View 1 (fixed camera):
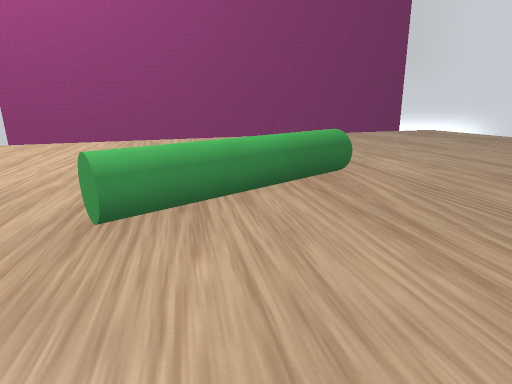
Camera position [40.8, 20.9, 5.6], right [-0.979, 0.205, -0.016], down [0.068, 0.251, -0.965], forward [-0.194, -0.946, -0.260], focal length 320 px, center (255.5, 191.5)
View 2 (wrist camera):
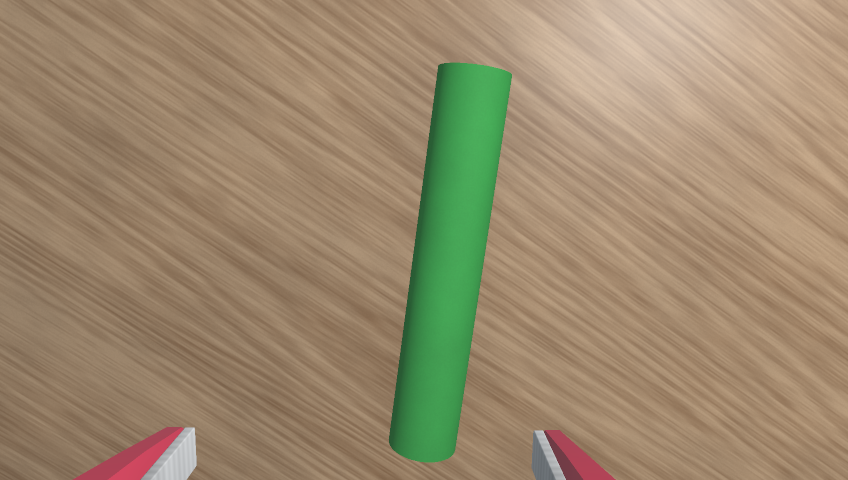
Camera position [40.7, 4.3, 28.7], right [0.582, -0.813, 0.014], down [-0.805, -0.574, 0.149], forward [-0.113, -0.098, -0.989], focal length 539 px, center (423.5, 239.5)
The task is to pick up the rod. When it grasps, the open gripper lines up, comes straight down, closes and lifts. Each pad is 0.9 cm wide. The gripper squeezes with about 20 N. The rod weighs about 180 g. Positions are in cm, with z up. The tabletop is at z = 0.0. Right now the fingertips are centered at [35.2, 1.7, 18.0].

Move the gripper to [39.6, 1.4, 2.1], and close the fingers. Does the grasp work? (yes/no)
yes

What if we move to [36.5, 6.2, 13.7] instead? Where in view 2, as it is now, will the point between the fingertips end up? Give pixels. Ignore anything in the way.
[273, 243]

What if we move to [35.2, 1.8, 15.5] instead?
[369, 392]

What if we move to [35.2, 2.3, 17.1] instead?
[347, 410]

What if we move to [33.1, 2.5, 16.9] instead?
[291, 470]

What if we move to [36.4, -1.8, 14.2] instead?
[502, 408]

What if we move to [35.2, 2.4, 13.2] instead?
[359, 348]

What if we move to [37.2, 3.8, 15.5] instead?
[351, 288]
